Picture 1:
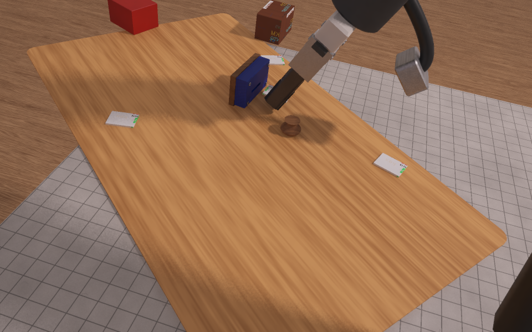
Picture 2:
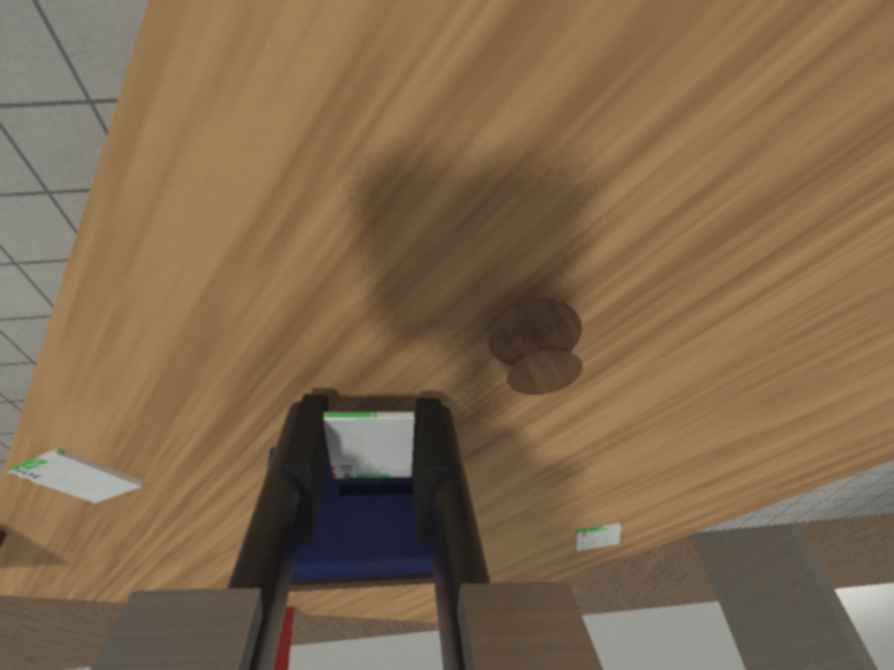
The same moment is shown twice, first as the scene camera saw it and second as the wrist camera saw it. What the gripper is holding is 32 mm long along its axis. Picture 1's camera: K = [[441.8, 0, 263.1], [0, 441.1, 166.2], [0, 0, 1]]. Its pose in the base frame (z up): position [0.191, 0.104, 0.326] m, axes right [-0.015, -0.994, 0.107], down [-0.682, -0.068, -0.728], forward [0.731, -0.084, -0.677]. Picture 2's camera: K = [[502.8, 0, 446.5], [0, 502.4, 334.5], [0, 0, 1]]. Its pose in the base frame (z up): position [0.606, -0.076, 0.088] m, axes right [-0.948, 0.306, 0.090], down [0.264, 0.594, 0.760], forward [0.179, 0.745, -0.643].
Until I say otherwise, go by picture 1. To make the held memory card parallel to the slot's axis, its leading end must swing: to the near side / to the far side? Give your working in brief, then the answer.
If it were straight, the held memory card would be seen about 72° from end-on
It's seen about 77° from end-on
Its tail end leans 77 - 72 = 5° to the far side, so its leading end points to the near side
Answer: Far side

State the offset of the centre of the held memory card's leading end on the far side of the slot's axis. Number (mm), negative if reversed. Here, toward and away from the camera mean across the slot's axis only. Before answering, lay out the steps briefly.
Picture 1: leading end at (265, 89), slot at (256, 87)
Picture 2: leading end at (372, 474), slot at (378, 489)
Let g be the gap along the axis, d the offset away from picture 1's camera, and s the offset downward in picture 1
s ≈ -1.8 mm
In picture 1 it looks 12.5 mm out along the axis: 0.95 g + 0.32 d = 12.5
In picture 2 it looks -2.3 mm across the axis (right is positive): -0.87 d + 0.49 s = -2.3
Solving: g = 12.6 mm, d = 1.6 mm
Answer: +1.6

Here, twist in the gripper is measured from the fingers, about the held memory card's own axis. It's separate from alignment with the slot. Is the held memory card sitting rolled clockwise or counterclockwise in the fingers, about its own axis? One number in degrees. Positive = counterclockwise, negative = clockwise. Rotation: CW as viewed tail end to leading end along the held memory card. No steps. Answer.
0
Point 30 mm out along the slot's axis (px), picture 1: (277, 95)
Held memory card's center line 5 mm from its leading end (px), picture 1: (269, 90)
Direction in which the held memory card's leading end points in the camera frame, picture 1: [-0.92, -0.37, 0.16]
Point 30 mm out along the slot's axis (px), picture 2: (382, 445)
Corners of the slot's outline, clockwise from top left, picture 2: (339, 484), (416, 483), (417, 493), (338, 496)
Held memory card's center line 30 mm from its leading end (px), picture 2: (369, 419)
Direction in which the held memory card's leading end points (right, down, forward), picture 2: [-0.08, 0.69, 0.72]
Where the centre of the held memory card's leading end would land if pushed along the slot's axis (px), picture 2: (371, 491)
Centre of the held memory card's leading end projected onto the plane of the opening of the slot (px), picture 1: (256, 86)

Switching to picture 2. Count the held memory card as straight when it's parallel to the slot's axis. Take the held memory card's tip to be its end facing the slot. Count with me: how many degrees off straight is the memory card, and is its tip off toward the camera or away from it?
3 degrees, toward the camera.

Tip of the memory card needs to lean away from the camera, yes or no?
Yes

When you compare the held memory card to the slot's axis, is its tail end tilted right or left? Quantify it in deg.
Left, 4°

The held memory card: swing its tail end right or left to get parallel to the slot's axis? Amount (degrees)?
Right, 4°
